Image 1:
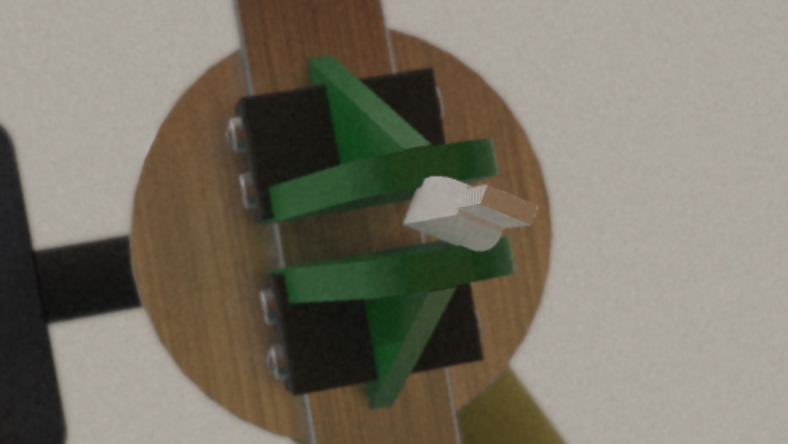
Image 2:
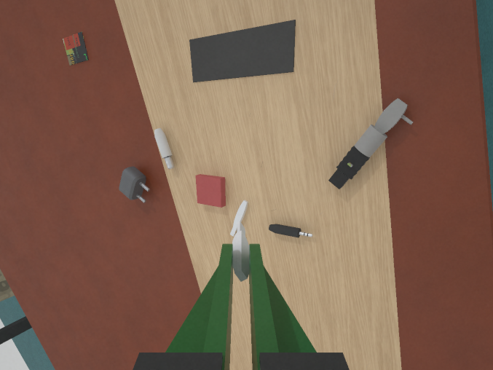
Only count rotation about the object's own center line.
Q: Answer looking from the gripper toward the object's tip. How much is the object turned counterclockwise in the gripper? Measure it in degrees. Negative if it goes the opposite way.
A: 32

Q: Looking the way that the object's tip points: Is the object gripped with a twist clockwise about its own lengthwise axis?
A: No

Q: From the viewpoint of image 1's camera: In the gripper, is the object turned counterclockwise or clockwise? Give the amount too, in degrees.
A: 32° clockwise
